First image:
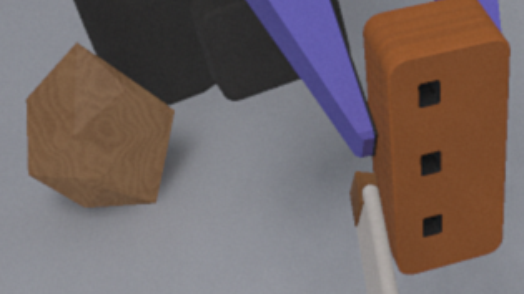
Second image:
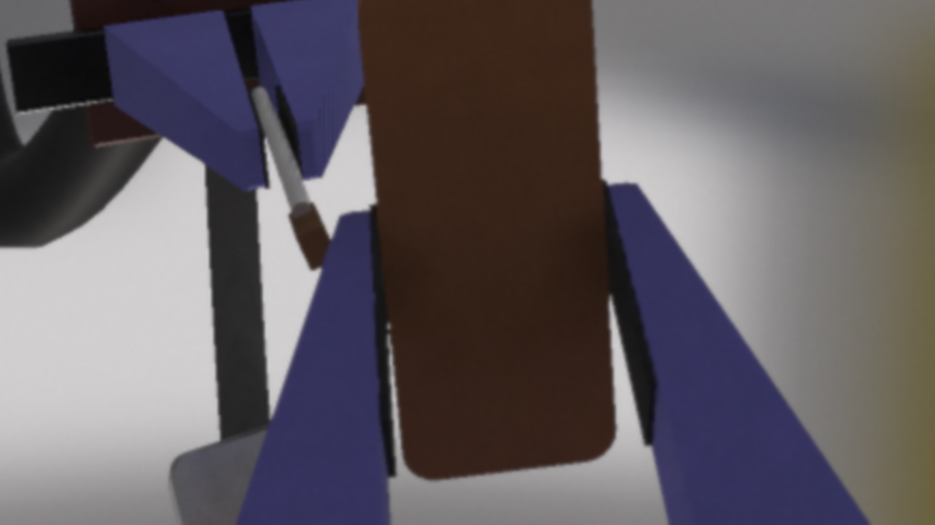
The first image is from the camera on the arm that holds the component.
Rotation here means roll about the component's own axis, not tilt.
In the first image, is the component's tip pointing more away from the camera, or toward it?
Away
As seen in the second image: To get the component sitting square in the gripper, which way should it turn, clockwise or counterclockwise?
Clockwise
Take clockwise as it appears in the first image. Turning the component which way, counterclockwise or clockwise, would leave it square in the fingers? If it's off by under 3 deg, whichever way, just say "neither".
Counterclockwise
